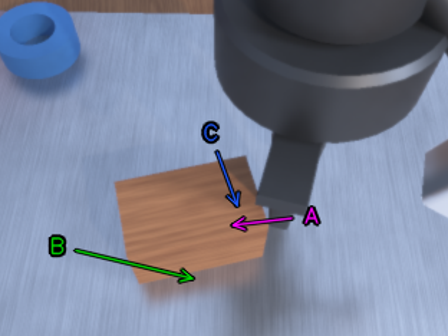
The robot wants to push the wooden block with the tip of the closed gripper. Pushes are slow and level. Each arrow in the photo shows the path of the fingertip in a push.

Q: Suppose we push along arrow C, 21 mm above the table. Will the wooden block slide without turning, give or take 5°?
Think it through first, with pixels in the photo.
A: The push goes from [217, 151] to [237, 205].
In the photo, it goes mostly down.
The center of mass is at [191, 220].
The push's line passes right of the center of mass.
Pushing down, right of the center of mass, turns it clockwise.
Answer: No.
